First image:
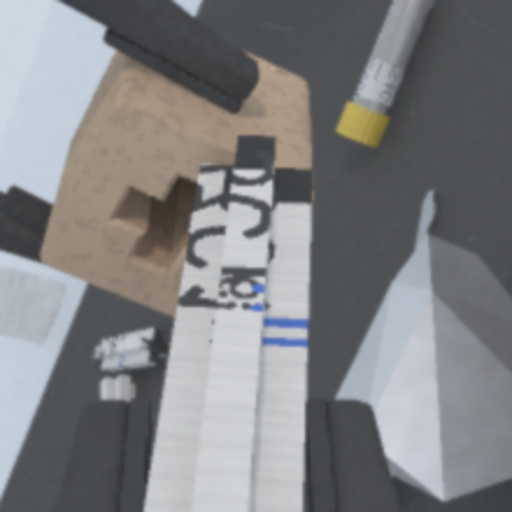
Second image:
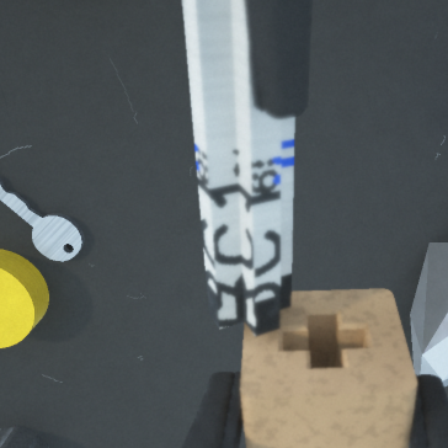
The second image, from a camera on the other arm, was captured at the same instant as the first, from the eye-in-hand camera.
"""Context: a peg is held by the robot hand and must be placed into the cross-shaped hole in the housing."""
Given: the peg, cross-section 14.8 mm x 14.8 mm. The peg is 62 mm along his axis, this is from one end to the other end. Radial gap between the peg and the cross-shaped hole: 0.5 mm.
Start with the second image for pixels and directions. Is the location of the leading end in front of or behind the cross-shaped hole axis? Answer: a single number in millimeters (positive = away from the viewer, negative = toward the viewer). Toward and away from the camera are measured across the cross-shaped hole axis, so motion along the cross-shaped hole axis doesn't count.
6.1
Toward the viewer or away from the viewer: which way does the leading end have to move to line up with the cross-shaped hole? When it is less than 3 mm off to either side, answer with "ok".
Toward
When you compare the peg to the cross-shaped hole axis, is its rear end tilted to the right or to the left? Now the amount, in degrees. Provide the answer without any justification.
2.2° right
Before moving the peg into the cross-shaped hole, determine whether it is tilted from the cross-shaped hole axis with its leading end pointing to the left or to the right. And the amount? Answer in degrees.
2.2° left
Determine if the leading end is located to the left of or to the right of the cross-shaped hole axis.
Left
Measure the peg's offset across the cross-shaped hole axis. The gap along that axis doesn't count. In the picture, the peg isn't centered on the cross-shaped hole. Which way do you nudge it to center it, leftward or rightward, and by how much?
Rightward, 13.7 mm
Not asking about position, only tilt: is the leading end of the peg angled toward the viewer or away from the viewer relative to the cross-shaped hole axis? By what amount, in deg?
1.5° away
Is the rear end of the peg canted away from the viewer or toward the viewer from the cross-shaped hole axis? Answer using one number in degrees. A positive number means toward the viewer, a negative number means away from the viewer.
1.5
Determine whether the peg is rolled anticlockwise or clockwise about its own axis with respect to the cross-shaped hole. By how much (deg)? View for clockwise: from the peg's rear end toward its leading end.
26.7° anticlockwise
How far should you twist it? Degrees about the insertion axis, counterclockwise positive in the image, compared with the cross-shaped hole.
-26.7
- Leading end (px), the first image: (256, 179)
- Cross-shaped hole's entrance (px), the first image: (173, 227)
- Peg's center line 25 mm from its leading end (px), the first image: (244, 303)
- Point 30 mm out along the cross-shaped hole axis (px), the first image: (155, 375)
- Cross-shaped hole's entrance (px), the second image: (324, 336)
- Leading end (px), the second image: (250, 312)
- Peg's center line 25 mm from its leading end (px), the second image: (247, 195)
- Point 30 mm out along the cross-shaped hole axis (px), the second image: (326, 190)
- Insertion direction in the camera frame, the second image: [-0.02, 0.81, 0.58]
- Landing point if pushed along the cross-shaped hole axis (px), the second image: (251, 319)
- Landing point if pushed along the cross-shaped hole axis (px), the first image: (256, 172)
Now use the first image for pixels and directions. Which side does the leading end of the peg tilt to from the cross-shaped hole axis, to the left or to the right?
Right
